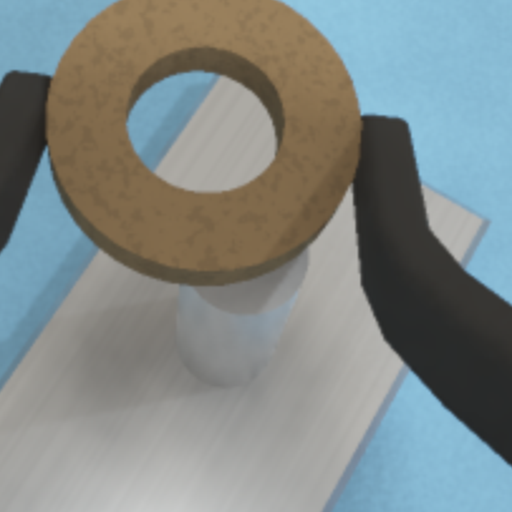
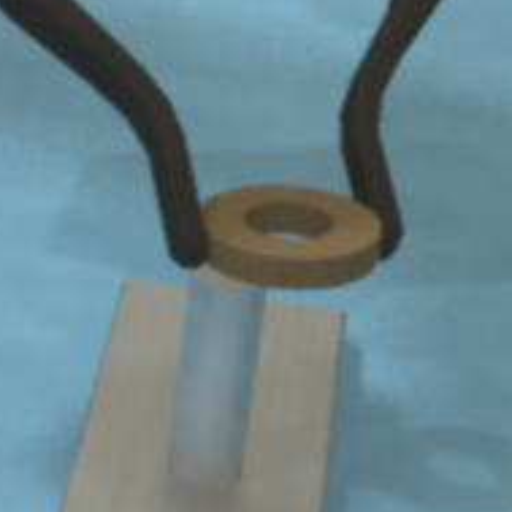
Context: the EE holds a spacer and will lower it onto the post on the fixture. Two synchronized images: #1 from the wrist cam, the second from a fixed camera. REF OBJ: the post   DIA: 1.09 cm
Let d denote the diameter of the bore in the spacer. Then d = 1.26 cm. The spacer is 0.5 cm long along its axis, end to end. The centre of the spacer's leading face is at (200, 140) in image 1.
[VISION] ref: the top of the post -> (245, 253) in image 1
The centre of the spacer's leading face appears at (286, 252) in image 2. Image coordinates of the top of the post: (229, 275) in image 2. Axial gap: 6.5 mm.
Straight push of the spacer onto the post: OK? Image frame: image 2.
No. Tilt the spacer's upper end 3° to the right, pivoting on its leading end. Shift the spacer 7.5 mm to the left and 4.5 mm away from the viewer. Then guide it straight on.

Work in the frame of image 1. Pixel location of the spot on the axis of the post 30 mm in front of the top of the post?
(280, 108)

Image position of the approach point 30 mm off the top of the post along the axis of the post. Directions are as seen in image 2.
(255, 74)

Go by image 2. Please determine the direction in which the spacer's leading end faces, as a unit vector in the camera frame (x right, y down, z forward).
[-0.06, 0.95, 0.31]

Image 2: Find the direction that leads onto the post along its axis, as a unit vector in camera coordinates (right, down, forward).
[-0.11, 0.95, 0.29]

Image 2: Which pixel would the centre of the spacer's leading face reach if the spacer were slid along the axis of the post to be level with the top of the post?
(280, 295)

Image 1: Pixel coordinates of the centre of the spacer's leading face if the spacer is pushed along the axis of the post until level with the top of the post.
(198, 168)
